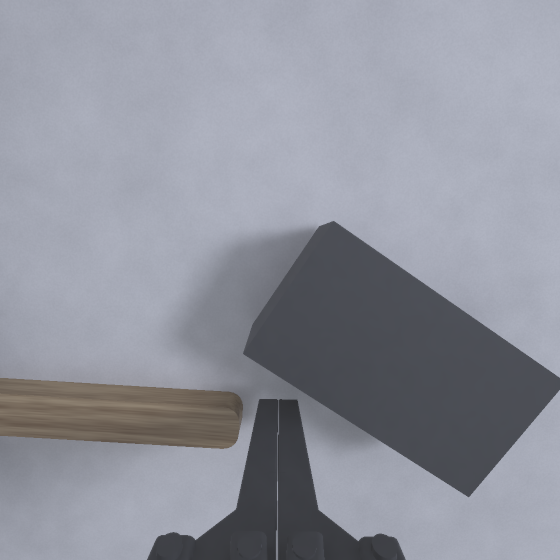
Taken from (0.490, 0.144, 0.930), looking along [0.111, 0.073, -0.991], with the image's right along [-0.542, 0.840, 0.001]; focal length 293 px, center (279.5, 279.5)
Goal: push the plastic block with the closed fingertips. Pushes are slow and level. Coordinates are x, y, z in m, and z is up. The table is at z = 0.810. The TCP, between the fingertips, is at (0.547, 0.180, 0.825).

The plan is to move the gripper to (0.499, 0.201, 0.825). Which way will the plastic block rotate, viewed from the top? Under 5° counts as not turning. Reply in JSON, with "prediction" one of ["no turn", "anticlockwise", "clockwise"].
{"prediction": "no turn"}
